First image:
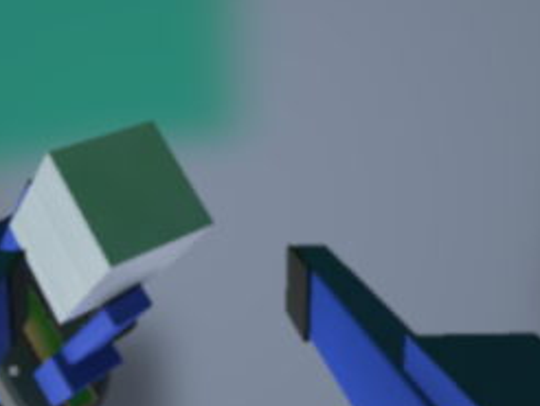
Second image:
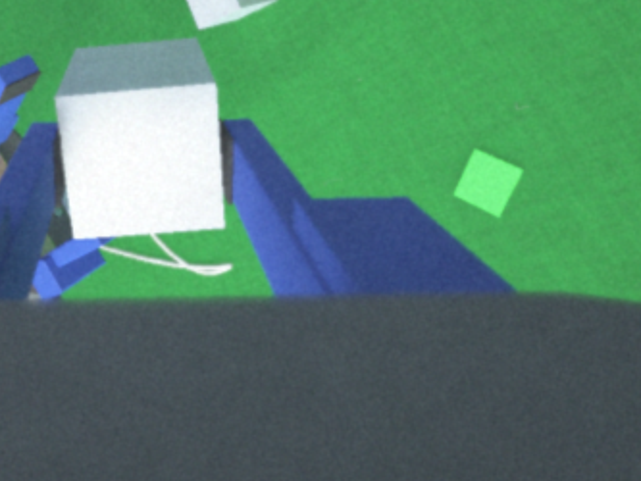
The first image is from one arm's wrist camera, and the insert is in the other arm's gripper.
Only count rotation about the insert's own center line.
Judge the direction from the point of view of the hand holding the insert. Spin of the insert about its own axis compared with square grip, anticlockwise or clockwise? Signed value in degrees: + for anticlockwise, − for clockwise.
5
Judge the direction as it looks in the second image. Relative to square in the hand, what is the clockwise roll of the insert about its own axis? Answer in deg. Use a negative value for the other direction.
-5
